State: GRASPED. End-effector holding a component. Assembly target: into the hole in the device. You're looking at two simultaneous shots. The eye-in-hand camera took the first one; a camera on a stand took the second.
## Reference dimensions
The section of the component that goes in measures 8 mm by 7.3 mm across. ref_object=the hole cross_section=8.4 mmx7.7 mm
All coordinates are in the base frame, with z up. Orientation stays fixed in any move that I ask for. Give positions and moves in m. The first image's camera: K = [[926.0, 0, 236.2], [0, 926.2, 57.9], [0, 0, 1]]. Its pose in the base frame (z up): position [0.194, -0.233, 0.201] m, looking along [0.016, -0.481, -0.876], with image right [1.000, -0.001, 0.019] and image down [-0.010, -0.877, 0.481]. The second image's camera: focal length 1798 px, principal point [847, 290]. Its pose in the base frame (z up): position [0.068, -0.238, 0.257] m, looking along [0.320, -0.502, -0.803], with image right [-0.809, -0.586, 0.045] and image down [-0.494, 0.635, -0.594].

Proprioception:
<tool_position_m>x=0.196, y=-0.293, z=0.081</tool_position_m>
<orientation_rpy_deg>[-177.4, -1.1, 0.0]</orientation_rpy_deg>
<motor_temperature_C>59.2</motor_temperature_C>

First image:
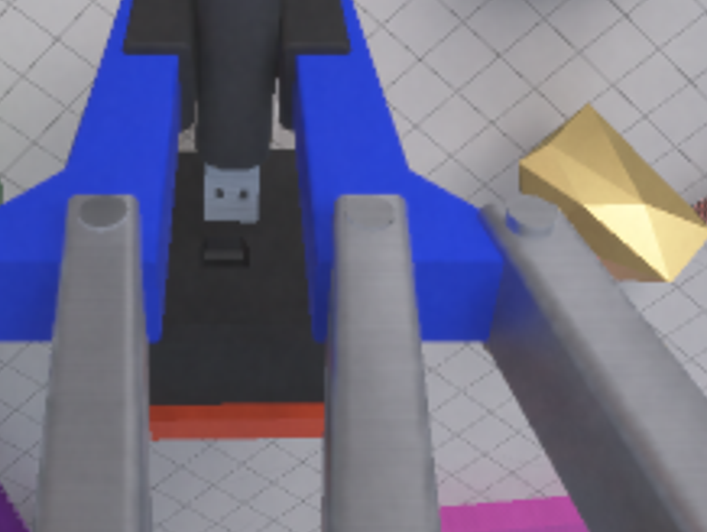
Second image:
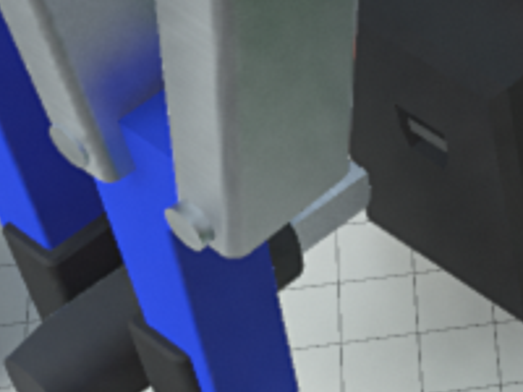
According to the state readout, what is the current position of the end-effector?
x=0.196, y=-0.293, z=0.081
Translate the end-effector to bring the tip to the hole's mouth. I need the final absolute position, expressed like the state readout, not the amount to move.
x=0.195, y=-0.304, z=0.078
